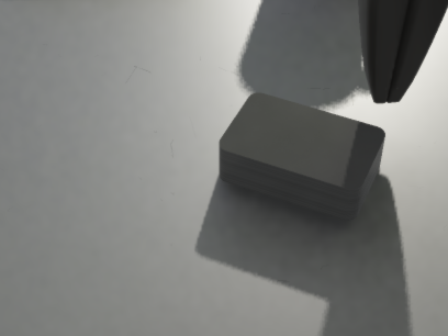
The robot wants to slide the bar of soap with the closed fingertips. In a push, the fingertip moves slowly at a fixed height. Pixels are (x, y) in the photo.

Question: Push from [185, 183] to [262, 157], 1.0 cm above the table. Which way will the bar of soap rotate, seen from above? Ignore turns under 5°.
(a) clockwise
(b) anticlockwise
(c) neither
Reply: a
